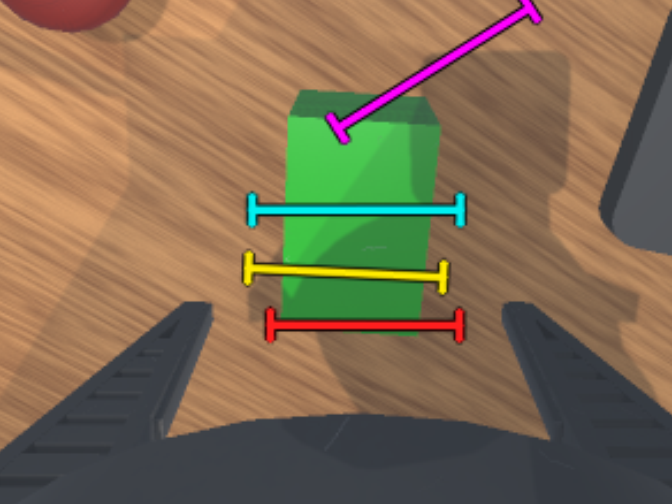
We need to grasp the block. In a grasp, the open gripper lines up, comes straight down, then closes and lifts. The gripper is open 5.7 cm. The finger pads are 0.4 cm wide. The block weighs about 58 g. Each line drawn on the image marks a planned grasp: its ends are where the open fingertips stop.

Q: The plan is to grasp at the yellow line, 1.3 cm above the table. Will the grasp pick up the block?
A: Yes
